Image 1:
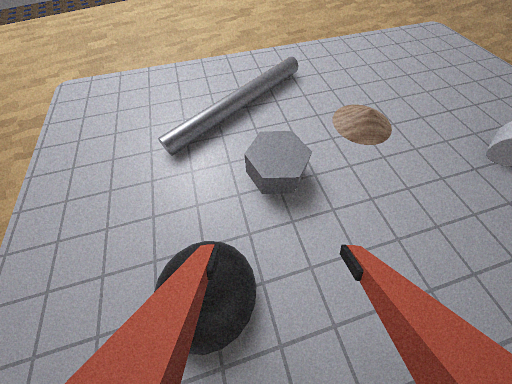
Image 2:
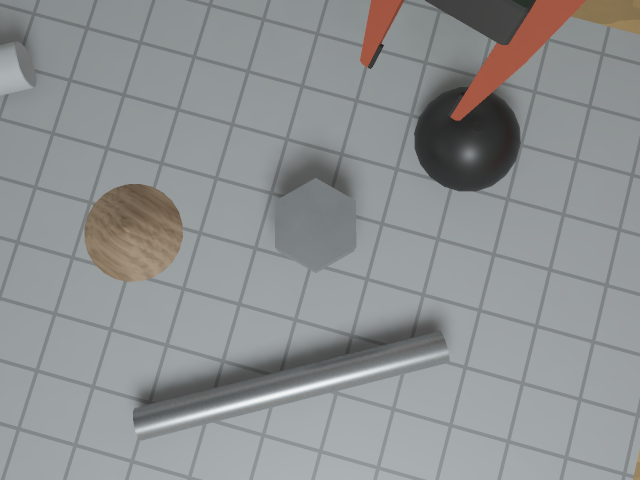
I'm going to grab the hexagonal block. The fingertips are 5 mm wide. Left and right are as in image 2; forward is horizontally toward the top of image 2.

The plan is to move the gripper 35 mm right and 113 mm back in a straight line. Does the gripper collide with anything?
No.
